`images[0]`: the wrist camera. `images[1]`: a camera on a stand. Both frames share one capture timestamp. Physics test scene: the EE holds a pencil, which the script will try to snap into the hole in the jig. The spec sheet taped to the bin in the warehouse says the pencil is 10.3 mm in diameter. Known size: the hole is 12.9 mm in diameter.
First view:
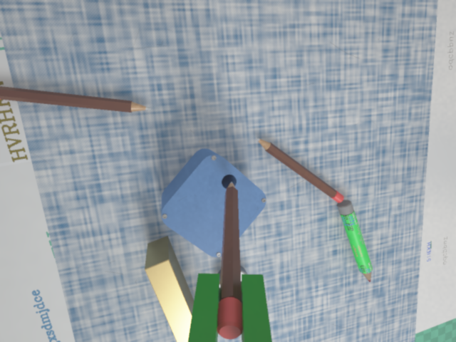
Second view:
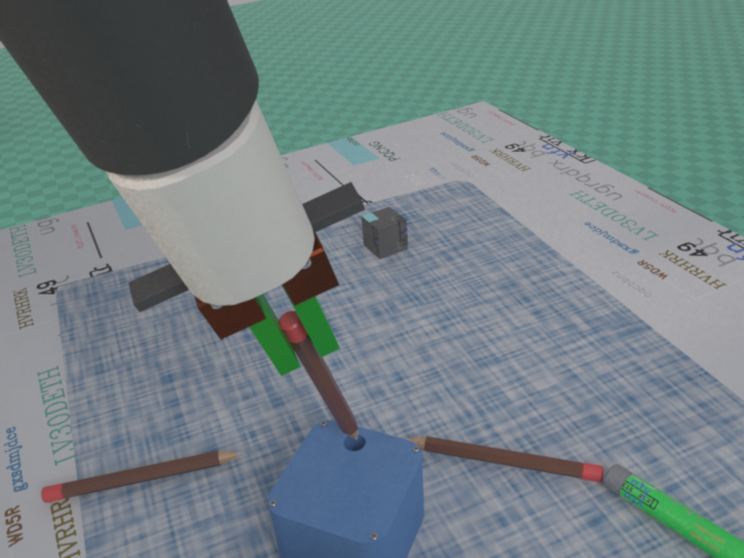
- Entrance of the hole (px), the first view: (229, 181)
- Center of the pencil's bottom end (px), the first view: (231, 182)
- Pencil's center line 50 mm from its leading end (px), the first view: (231, 217)
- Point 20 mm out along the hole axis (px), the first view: (235, 187)
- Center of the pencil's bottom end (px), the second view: (356, 439)
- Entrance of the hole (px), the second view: (354, 442)
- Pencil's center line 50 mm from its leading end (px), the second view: (334, 399)
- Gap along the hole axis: 2.4 mm
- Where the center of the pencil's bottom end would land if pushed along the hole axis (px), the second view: (357, 441)
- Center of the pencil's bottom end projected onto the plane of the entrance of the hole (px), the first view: (230, 181)

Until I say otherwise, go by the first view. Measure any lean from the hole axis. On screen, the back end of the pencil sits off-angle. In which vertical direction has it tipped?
Down

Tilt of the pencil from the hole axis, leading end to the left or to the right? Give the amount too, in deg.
Right, 14 deg

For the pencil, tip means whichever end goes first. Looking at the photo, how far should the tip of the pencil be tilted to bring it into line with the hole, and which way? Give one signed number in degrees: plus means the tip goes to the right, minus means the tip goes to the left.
-14°

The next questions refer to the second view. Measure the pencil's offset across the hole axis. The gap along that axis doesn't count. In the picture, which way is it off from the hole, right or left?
right

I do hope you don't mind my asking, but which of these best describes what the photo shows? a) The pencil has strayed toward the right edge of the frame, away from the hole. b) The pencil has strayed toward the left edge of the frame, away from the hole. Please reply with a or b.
a
